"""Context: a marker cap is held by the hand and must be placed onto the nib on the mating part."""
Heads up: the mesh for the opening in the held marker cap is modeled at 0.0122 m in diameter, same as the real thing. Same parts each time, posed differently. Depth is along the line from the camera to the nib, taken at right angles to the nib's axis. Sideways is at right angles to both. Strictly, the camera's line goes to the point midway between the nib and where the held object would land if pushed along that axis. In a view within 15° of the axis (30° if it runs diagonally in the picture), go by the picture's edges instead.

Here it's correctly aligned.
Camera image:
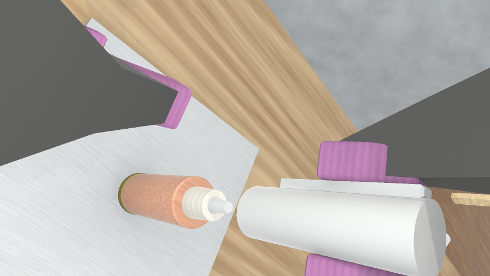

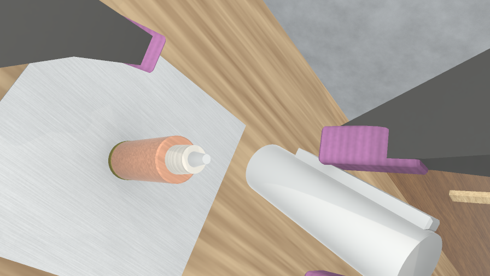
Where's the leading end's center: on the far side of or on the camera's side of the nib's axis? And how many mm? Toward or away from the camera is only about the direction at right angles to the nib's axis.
3.0 mm to the far side
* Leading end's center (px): [266, 167]
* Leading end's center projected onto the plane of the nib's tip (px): [214, 166]
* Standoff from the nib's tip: 24.8 mm

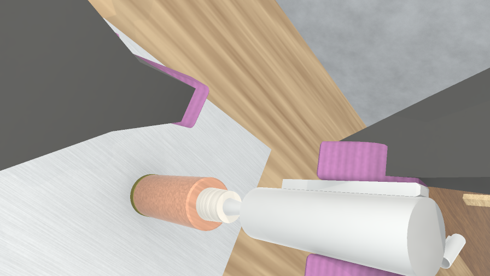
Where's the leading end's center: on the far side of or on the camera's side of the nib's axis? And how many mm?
0.2 mm to the camera's side
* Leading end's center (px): [259, 212]
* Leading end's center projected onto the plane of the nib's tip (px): [243, 210]
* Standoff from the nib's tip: 6.6 mm

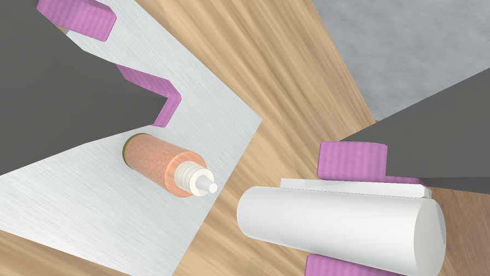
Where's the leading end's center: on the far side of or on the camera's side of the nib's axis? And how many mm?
1.8 mm to the camera's side
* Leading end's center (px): [255, 211]
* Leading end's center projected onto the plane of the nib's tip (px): [208, 187]
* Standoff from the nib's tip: 24.7 mm

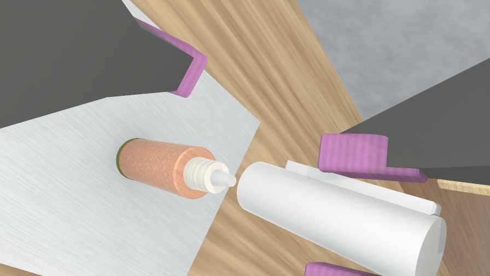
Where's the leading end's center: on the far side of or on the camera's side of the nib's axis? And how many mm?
0.1 mm to the far side
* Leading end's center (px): [255, 186]
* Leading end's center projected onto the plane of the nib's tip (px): [232, 180]
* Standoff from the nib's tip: 9.8 mm
